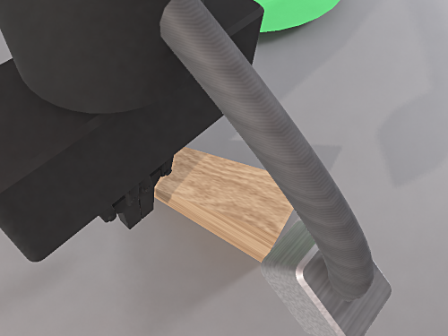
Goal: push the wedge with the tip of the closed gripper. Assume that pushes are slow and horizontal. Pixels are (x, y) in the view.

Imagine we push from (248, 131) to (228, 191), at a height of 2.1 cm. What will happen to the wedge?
It slides along with almost no turn.
